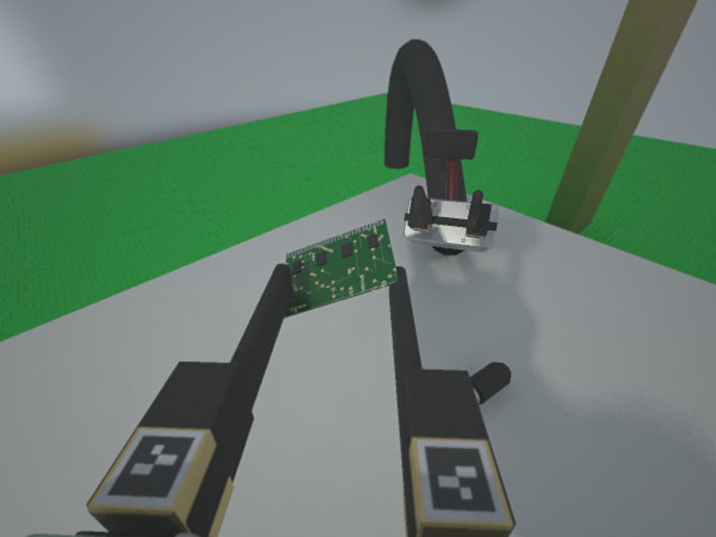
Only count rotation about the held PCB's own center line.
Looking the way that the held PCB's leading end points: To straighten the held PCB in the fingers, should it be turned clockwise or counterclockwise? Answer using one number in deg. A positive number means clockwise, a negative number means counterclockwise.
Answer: 21.4
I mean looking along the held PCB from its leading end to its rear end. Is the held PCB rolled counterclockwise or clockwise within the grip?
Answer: clockwise
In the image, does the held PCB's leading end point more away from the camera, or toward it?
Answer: away
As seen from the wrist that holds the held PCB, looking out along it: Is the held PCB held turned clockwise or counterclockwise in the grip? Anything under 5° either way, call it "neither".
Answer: counterclockwise
